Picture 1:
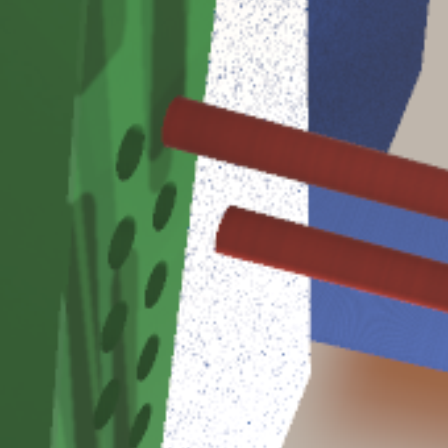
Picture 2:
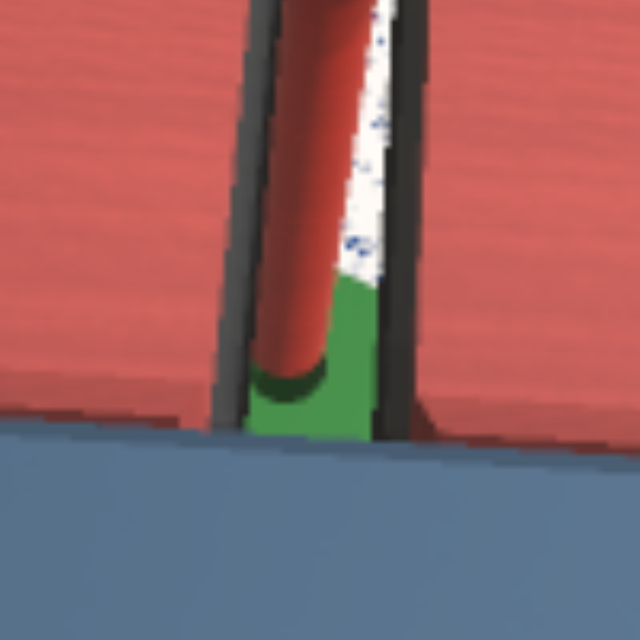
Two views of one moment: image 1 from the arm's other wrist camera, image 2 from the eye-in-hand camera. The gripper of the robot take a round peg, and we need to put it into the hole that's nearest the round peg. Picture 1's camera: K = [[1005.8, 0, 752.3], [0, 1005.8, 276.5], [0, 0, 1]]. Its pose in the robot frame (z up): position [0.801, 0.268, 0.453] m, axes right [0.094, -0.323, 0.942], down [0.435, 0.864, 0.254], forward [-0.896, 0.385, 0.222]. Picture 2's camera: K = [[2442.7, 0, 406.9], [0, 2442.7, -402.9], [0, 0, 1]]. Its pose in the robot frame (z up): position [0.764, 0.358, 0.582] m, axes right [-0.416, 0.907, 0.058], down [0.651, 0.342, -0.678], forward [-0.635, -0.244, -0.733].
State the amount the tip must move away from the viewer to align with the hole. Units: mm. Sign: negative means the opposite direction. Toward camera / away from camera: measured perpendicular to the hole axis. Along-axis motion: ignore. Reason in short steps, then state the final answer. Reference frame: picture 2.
Picture 2: tip at (285, 338), hole at (285, 364)
Picture 1: tip at (224, 229), hole at (164, 205)
Let g be the gap along the axis, d the offset away from picture 2's camera, and s the offset to the right in picture 2
s ≈ -0.1 mm
In picture 2 it looks 1.7 mm out along the axis: 0.43 g + 0.9 d = 1.7
In picture 1 it looks 6.2 mm out along the axis: 0.95 g + 0.19 d + 0.23 s = 6.2
Solving: g = 6.8 mm, d = -1.4 mm
Answer: 1.4
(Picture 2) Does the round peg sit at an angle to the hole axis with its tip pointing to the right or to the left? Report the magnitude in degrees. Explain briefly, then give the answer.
Tip at (285, 338)
30 mm back along its center line: (313, 112)
If it were straight, that would be at (296, 115)
The difference has a component of 16.9 px to the right
At about 16.34 px/mm, that's 16.9 / 16.34 = 1.0 mm
Its tail end leans asin(1.0 / 30) = 2° that way, so its tip points to the left
Answer: Left, 2°
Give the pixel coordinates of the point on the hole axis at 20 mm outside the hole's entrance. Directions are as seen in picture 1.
(350, 252)
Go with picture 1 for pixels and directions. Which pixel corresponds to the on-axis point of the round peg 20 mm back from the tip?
(406, 277)
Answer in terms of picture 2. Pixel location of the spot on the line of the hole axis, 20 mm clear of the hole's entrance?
(292, 230)
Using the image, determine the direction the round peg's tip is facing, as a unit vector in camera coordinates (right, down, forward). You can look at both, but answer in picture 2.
[-0.09, 0.68, 0.73]
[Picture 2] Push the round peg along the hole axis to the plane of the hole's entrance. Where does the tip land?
(283, 380)
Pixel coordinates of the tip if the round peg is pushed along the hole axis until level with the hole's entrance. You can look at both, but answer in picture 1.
(159, 213)
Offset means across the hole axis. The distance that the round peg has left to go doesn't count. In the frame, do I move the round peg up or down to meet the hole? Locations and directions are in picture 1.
up
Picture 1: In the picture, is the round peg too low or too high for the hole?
It's too low in the picture.
